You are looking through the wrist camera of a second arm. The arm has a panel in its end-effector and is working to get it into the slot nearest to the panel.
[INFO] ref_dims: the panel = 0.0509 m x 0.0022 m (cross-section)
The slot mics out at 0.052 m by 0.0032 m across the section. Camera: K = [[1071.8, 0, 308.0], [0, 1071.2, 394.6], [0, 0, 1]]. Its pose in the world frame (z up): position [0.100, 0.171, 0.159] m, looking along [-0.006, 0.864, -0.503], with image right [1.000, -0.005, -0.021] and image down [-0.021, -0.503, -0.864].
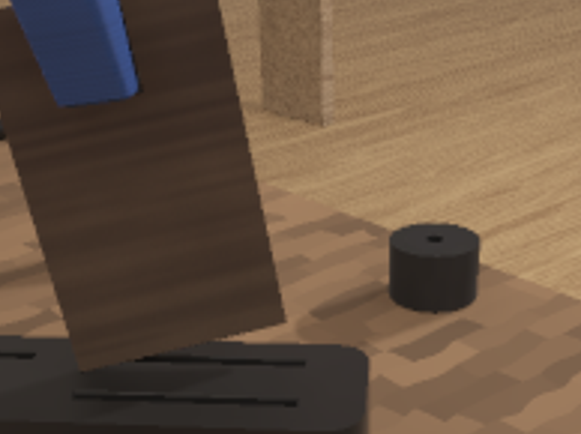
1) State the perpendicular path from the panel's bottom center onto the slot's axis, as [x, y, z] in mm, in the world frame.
[3.2, 0.6, 0.0]
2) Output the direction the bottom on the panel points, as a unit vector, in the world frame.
[0.16, -0.05, -0.99]
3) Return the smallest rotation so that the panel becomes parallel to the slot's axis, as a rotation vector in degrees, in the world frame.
[3, 9, 0]
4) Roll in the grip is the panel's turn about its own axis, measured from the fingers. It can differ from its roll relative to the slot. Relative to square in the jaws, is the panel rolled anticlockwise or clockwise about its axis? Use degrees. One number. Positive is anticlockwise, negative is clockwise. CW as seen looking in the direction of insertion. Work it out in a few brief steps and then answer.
Across its bottom, its midline runs from (80, 371) to (286, 321)
Square in the fingers, that would run from (91, 350) to (282, 341)
So it's rolled about 26° anticlockwise
Answer: +26
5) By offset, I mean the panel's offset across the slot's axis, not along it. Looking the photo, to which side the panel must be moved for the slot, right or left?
Right
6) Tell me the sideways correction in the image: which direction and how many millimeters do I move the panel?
Right, 3.2 mm
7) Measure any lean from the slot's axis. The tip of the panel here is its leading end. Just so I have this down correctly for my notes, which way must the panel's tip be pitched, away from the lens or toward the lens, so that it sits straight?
Away
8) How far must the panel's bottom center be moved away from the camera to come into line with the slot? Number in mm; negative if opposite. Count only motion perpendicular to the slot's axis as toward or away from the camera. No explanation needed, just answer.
+0.1
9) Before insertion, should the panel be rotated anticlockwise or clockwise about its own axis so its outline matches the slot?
clockwise
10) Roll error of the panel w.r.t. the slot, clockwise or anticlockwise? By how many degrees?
anticlockwise, 16°
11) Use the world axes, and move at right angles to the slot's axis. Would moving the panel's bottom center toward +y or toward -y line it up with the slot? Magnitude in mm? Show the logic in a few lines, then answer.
Move to the right ≈ 3.2 mm, along [0.99, 0.13, 0.00]
Move further from the camera ≈ 0.1 mm, along [-0.13, 0.99, 0.00]
y: 3.2 × 0.13 + 0.1 × 0.99 = 0.5 mm
Answer: +y, 0.5 mm
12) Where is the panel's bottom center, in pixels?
(184, 346)
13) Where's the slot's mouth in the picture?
(198, 359)
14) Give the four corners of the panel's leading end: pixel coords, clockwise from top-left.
(80, 369), (285, 320), (286, 323), (80, 372)
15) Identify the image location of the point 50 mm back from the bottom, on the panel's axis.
(130, 143)
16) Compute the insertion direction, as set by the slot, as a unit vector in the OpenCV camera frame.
[0.02, 0.86, 0.50]
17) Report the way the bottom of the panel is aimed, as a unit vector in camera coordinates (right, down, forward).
[0.18, 0.87, 0.45]
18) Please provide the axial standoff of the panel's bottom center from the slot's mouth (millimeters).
4.0 mm
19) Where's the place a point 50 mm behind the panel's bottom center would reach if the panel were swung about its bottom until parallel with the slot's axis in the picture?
(165, 143)
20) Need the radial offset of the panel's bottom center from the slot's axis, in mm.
3.2 mm
